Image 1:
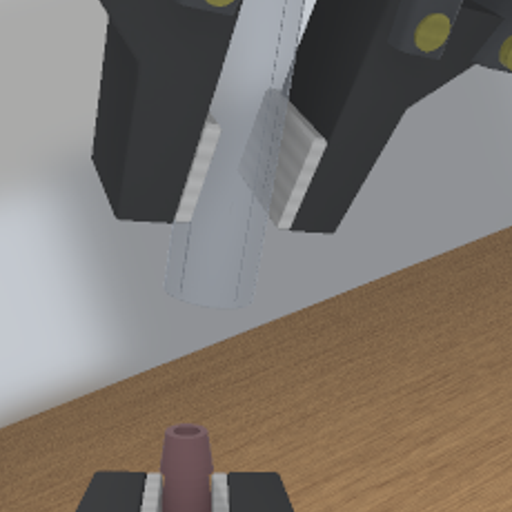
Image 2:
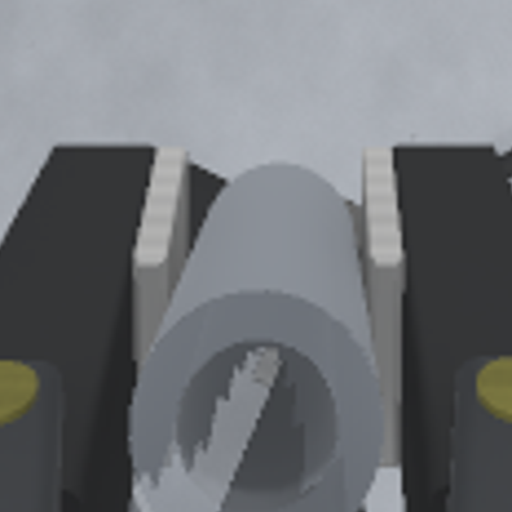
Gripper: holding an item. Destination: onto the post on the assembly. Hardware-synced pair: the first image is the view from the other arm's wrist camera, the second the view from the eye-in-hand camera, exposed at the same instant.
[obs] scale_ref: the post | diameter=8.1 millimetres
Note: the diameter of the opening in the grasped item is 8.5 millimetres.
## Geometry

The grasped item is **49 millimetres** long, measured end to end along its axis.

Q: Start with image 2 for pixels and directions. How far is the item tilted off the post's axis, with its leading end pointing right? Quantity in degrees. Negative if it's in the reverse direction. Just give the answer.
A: -5
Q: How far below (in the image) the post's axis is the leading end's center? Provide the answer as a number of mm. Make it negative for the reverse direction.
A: -0.8
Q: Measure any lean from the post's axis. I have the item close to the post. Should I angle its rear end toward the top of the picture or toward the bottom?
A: Top
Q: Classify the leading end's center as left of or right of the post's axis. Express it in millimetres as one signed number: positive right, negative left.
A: 3.9
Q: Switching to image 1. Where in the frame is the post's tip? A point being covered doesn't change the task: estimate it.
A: x=186, y=430
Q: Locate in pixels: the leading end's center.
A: x=208, y=294
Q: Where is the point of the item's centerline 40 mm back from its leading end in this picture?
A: x=251, y=15
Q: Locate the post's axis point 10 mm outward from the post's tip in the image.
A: x=186, y=365
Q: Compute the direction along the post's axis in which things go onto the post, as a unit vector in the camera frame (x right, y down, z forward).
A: [0.00, 0.99, 0.12]
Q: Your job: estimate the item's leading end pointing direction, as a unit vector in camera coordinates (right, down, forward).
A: [-0.14, 0.96, 0.23]
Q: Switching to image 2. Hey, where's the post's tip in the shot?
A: x=261, y=247
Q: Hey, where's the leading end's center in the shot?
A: x=278, y=242
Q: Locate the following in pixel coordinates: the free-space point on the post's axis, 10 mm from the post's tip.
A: x=249, y=249
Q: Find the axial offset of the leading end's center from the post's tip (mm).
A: 20.3 mm
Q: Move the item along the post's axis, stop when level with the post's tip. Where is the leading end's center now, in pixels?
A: x=298, y=239
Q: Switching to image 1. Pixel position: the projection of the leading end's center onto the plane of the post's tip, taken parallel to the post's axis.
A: x=207, y=425
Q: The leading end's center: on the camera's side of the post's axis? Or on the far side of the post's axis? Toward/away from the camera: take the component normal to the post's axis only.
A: far side
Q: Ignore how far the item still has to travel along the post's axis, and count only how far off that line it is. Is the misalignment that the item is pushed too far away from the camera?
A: Yes
